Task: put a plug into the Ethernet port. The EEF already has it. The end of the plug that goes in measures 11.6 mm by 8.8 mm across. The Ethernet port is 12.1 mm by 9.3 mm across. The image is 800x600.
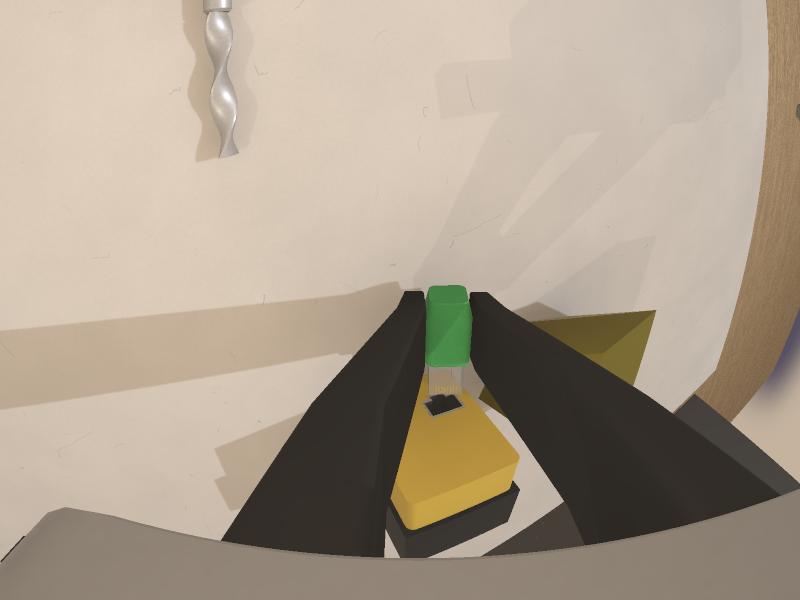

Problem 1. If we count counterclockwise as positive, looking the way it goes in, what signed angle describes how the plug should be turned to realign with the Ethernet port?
24.6°
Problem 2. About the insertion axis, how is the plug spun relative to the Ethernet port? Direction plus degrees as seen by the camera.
CW 24.6°
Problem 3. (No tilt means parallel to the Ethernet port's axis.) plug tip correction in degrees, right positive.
-2.4
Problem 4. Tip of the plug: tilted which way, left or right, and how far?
2.4° to the right
